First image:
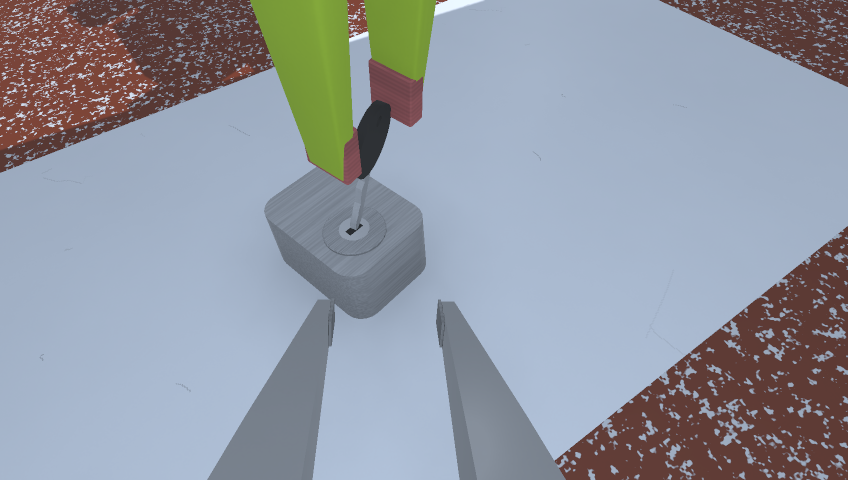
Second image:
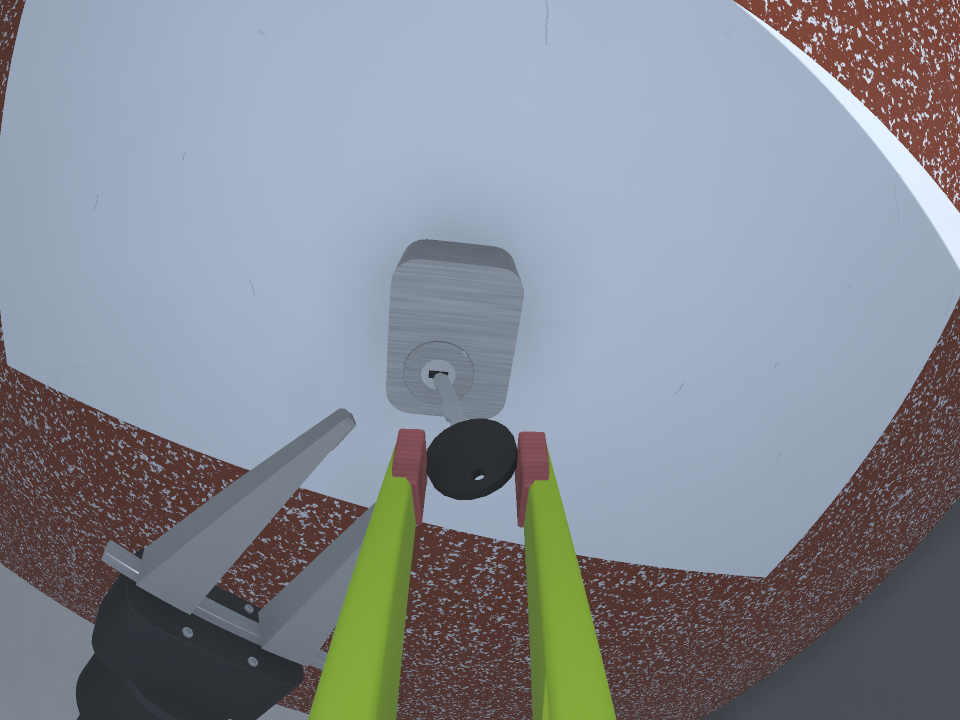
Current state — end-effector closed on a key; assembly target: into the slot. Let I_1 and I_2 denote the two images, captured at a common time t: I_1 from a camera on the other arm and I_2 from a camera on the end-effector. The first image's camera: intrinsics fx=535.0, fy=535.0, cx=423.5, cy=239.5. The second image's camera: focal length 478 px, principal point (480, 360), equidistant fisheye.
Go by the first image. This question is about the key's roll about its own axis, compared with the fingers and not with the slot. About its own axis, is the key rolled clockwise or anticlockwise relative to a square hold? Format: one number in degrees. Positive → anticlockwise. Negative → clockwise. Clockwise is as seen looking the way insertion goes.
15
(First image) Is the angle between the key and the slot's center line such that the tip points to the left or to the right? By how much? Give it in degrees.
17 deg left
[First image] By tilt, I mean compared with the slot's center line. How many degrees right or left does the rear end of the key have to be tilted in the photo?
17° left.
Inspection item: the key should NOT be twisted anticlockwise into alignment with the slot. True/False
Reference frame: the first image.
True
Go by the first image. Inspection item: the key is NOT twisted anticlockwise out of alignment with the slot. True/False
False
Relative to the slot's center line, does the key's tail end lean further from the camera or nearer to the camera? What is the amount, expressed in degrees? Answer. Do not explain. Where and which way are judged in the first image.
4 deg further
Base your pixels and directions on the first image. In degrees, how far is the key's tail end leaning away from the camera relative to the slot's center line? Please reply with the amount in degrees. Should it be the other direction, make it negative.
4
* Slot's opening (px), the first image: (354, 228)
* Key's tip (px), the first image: (354, 227)
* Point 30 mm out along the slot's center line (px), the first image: (341, 172)
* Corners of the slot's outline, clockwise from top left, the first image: (345, 231), (357, 221), (363, 225), (350, 235)
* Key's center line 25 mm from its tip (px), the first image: (363, 176)
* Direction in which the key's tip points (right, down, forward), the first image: [-0.22, 0.72, 0.65]
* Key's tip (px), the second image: (438, 376)
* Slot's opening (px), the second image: (438, 374)
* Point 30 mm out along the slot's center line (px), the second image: (433, 423)
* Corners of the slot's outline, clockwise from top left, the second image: (429, 370), (448, 372), (447, 379), (428, 377)
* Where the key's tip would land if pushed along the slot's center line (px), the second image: (438, 375)
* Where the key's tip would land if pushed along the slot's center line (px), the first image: (354, 228)
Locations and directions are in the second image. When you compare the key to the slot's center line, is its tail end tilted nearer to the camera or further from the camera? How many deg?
6 deg further
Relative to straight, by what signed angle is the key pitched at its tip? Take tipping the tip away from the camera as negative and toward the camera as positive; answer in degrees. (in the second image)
+6°
